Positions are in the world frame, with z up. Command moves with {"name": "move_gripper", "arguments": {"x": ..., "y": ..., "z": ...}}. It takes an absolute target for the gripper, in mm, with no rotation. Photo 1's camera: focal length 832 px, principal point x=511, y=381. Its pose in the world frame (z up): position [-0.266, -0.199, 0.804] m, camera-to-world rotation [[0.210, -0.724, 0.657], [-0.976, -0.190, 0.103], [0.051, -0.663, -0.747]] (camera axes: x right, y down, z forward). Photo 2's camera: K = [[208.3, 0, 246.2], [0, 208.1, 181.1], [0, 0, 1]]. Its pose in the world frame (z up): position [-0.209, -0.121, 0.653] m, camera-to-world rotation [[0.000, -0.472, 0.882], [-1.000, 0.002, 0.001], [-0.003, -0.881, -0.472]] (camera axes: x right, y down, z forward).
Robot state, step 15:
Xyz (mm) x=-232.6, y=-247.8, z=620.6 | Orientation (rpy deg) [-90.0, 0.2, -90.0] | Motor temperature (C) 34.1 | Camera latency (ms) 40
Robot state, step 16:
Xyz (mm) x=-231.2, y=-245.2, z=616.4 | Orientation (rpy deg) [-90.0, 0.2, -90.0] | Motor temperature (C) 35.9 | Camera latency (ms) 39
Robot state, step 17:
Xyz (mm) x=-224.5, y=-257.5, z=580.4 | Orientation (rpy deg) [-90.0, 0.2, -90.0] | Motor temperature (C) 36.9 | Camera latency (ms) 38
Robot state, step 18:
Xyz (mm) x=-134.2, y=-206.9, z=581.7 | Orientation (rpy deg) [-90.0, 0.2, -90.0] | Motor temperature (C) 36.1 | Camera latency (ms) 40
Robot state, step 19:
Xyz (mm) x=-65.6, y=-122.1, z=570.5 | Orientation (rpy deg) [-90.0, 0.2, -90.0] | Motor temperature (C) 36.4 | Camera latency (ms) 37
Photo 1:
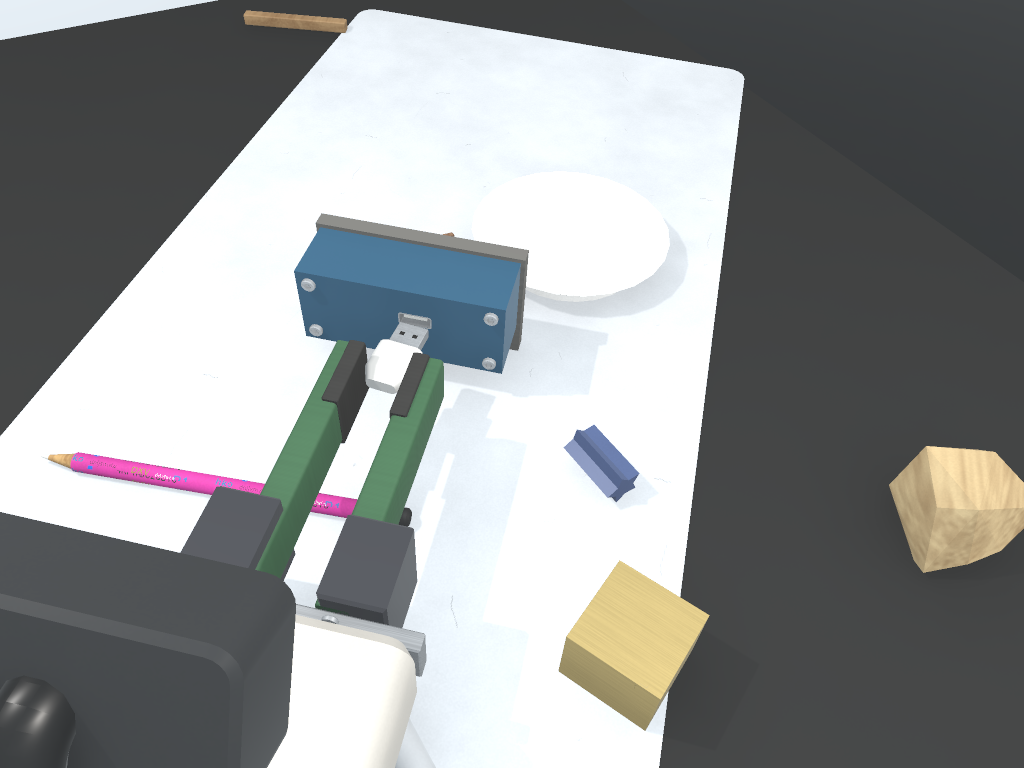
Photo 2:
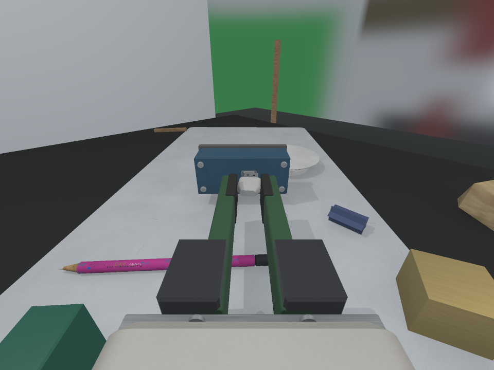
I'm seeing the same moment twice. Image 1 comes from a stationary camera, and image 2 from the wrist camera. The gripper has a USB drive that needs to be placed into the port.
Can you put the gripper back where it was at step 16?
{"name": "move_gripper", "arguments": {"x": -231.2, "y": -245.2, "z": 616.4}}
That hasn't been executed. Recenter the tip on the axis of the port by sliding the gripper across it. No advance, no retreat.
{"name": "move_gripper", "arguments": {"x": -65.6, "y": -119.9, "z": 567.5}}
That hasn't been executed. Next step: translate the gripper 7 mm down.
{"name": "move_gripper", "arguments": {"x": -65.6, "y": -122.1, "z": 563.5}}
